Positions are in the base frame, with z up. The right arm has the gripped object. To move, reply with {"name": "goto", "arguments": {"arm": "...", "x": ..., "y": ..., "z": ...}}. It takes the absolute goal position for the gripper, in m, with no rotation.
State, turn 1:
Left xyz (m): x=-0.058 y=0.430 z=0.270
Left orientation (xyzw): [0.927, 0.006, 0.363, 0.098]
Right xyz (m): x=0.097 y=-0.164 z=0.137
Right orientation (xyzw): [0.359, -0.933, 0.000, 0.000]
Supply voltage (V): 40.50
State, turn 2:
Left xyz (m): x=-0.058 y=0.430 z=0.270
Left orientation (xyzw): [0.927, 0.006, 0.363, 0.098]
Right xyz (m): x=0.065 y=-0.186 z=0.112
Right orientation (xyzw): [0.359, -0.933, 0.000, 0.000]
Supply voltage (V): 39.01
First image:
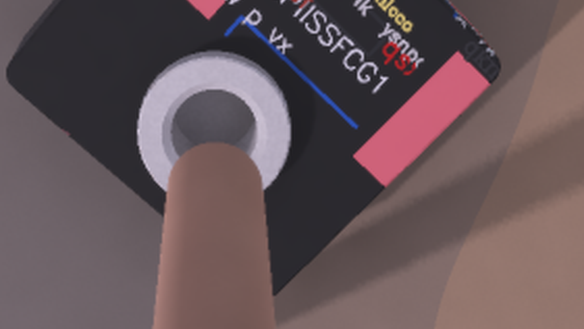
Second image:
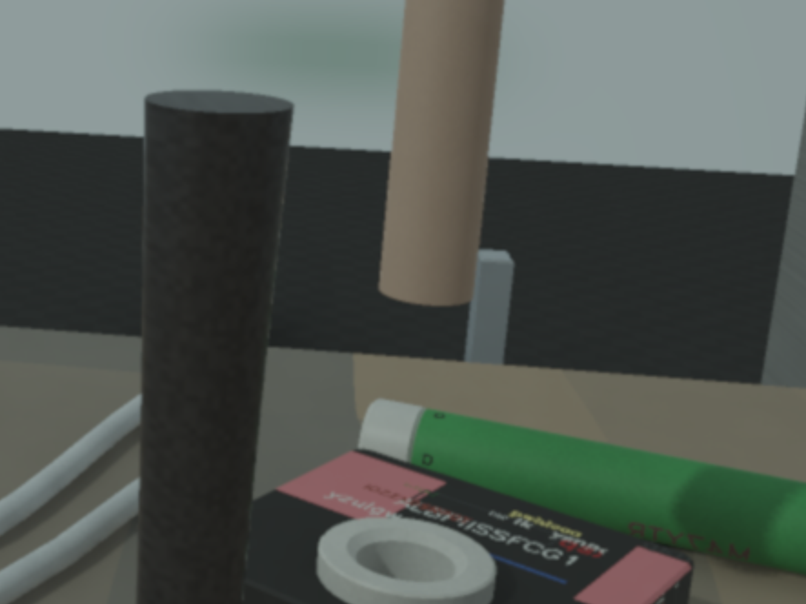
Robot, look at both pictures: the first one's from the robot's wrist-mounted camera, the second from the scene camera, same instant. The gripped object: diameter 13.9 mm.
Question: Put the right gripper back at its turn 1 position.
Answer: {"name": "goto", "arguments": {"arm": "right", "x": 0.097, "y": -0.164, "z": 0.137}}
